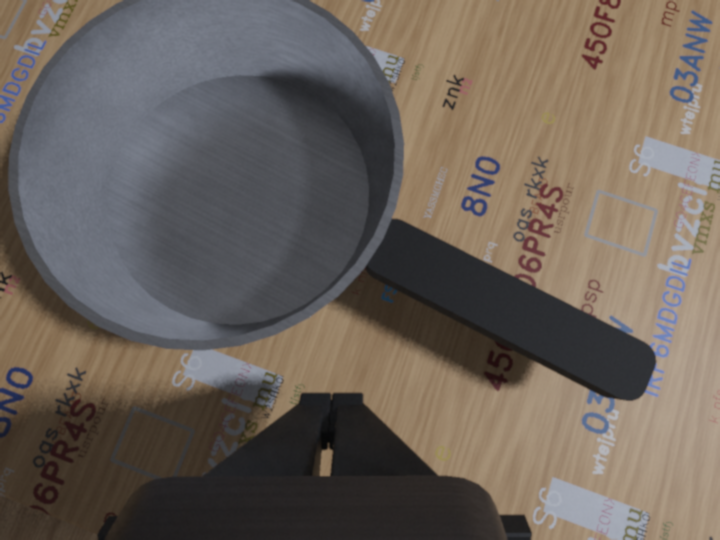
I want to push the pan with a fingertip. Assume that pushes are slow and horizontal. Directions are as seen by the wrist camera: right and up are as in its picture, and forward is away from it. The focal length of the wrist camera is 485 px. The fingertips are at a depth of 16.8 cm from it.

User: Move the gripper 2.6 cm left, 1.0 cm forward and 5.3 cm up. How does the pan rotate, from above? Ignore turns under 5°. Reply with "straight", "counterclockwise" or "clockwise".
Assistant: straight

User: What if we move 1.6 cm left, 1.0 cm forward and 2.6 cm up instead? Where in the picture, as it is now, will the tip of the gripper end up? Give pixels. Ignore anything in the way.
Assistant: [290, 322]

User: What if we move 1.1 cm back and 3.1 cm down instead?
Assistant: [330, 504]

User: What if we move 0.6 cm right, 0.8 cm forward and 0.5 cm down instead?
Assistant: [349, 408]

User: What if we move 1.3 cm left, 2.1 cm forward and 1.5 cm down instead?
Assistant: [301, 426]

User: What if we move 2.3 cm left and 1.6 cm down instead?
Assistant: [266, 445]

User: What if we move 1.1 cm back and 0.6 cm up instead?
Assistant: [330, 392]

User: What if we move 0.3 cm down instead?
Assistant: [332, 408]
